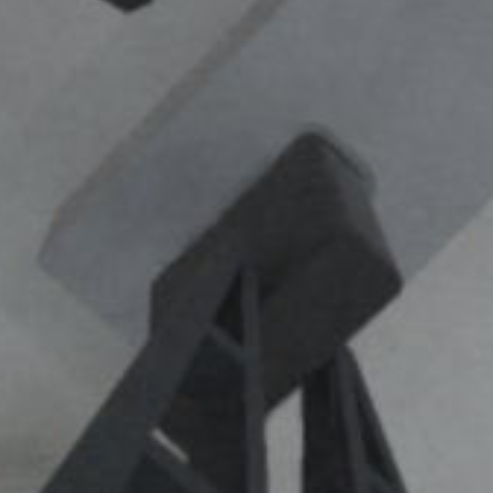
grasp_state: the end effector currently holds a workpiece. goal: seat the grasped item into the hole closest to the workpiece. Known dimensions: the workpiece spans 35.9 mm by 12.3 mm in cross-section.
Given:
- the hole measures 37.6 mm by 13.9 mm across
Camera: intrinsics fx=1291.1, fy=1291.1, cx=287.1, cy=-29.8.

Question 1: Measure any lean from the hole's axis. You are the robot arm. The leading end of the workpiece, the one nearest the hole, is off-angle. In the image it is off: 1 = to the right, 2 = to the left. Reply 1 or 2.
2

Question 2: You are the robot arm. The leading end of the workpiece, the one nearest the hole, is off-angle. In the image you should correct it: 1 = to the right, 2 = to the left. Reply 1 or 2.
1

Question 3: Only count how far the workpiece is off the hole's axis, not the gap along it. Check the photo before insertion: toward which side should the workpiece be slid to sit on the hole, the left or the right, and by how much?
The right, 1 mm

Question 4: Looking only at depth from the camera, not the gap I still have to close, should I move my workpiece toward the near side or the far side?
Toward the far side.

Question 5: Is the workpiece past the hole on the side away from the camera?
No

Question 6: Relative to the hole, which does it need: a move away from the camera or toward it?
away

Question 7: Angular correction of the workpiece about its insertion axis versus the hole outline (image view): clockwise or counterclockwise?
counterclockwise

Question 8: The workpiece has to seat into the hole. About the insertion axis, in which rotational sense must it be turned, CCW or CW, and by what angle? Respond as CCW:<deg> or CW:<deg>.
CCW:3

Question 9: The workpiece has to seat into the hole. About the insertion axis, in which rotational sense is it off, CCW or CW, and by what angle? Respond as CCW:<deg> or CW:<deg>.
CW:3
